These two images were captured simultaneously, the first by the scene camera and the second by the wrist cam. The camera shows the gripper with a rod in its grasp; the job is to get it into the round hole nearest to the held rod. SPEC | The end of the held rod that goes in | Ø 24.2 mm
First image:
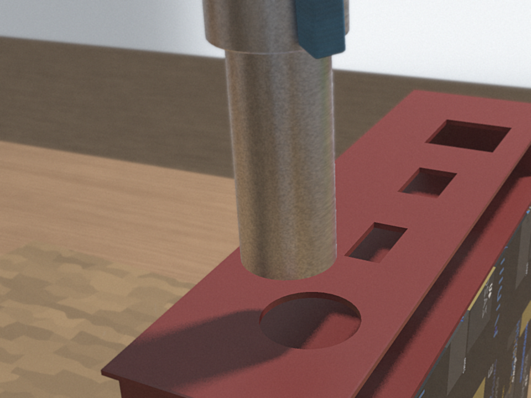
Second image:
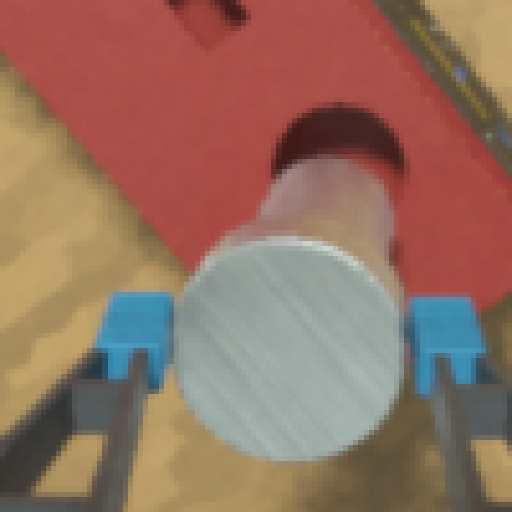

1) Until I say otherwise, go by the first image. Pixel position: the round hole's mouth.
[309, 319]
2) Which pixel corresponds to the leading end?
[288, 255]
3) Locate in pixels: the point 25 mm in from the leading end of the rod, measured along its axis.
[284, 164]
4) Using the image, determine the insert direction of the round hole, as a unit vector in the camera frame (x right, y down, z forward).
[0.06, 0.90, 0.44]
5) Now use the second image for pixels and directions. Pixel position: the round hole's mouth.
[339, 170]
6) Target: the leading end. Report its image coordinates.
[328, 221]
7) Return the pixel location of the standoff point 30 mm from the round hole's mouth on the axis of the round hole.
[326, 208]
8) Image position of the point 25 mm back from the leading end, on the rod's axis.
[316, 259]
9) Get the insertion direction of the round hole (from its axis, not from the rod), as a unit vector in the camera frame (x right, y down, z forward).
[0.08, -0.29, 0.95]
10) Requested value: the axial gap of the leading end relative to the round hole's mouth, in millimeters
20.4 mm
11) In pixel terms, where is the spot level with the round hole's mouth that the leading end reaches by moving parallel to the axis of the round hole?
[336, 194]
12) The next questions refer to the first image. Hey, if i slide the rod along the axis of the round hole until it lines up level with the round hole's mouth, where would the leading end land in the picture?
[292, 323]
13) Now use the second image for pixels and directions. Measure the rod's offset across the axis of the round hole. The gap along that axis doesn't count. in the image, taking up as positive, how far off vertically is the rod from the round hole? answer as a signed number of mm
-4.9 mm
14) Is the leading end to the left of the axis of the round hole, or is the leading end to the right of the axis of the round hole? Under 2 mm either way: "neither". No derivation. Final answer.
neither
